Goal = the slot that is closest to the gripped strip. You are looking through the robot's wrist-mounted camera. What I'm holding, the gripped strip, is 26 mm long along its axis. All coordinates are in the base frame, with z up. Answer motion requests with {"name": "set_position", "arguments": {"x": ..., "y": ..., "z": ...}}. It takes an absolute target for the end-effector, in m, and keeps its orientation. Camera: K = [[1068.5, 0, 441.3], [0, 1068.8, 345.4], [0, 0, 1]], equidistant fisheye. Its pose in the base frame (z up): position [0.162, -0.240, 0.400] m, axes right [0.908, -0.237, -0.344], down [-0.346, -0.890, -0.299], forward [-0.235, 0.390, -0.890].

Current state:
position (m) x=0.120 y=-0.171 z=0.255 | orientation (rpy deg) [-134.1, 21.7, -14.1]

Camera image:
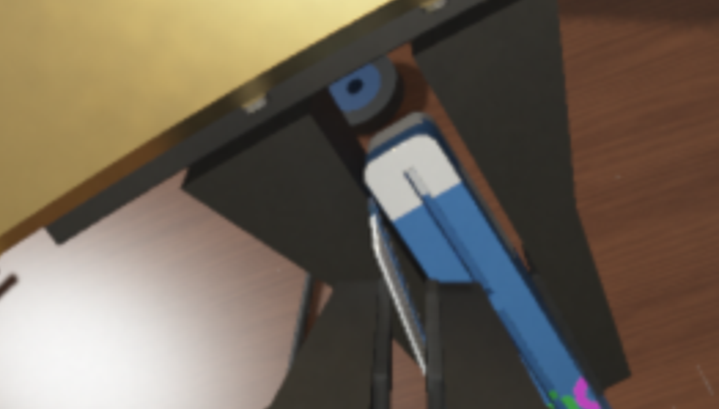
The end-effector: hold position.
{"name": "set_position", "arguments": {"x": 0.120, "y": -0.171, "z": 0.255}}
